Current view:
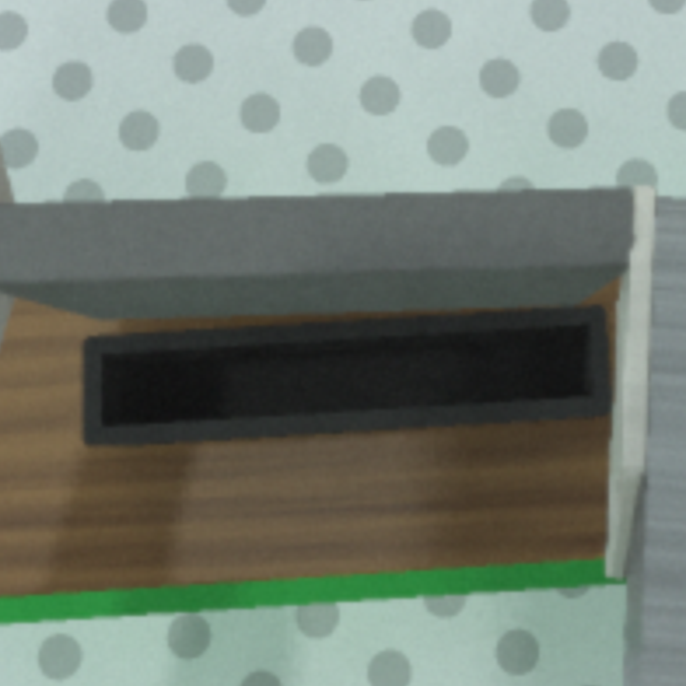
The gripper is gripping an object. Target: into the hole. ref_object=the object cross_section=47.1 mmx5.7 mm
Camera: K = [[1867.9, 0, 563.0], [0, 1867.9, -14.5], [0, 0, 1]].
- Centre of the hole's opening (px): (347, 375)
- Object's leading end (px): (339, 283)
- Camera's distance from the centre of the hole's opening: 19.0 cm
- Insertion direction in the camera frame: [-0.01, 0.24, 0.97]
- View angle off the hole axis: 5.9°
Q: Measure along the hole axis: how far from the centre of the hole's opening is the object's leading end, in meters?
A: Unclear from nearly end-on: probably 0.0000 to 0.0180 m. A look from the side would settle it.
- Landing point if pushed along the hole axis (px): (341, 285)
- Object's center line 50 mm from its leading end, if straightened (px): (270, 228)
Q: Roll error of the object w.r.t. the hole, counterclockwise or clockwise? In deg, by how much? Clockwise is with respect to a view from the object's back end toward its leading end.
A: Clockwise, 1.5°
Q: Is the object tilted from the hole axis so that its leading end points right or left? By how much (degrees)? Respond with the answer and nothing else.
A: Left, 3.4°
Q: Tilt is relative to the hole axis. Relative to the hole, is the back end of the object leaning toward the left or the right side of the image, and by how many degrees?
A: Toward the right side, 3.4 degrees
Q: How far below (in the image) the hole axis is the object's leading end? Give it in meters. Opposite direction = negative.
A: -0.0089
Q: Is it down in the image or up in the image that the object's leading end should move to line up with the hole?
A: Down
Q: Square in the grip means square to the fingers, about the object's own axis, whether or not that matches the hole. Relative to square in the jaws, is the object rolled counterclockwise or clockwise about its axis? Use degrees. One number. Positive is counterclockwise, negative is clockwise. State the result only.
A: 6.6
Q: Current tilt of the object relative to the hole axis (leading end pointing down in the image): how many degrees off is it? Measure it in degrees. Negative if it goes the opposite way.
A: -0.9
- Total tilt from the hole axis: 3.5°
